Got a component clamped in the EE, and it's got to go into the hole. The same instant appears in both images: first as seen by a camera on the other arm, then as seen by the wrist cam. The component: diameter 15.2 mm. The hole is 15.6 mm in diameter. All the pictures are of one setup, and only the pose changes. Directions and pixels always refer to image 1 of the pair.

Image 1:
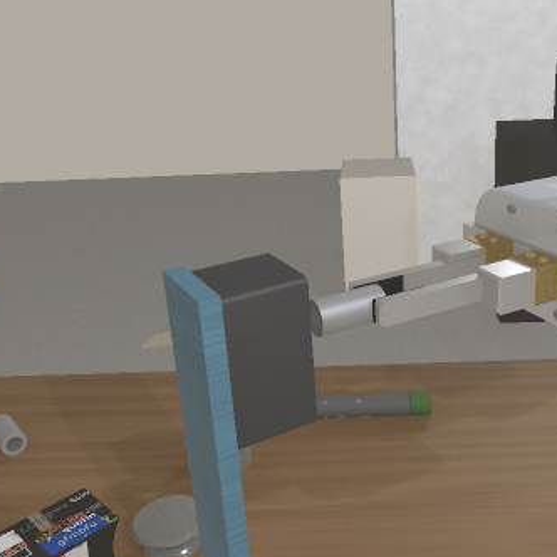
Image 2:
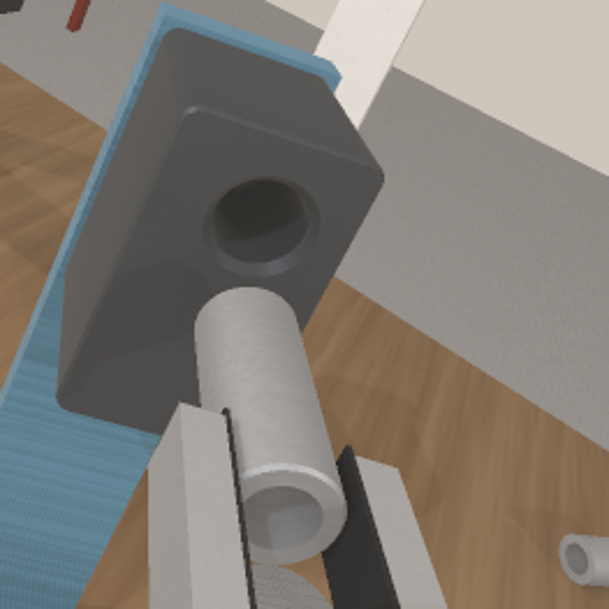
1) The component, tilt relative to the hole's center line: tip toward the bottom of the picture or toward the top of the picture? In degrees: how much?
up, 2 deg
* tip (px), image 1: (314, 318)
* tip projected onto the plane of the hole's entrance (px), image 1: (289, 325)

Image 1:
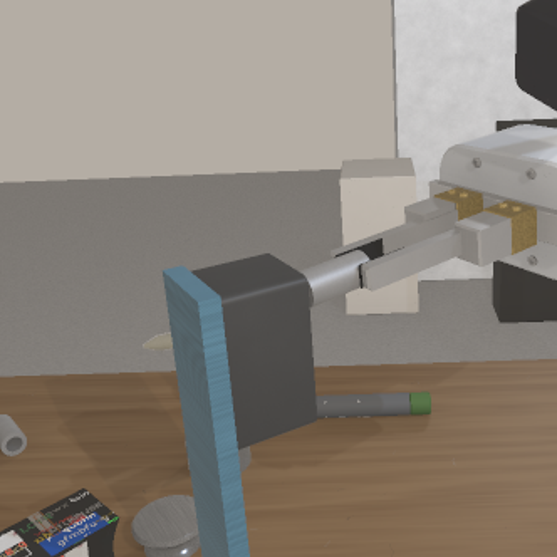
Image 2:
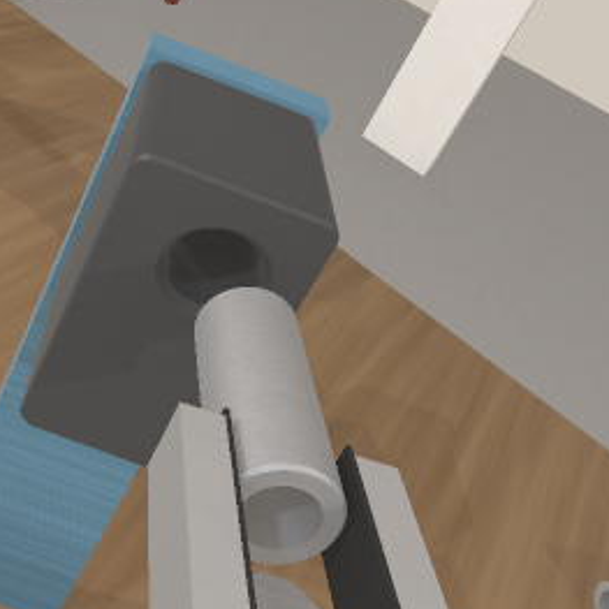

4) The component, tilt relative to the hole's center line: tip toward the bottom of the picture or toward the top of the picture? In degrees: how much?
down, 6 deg
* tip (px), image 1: (302, 290)
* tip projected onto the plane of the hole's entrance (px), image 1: (281, 296)
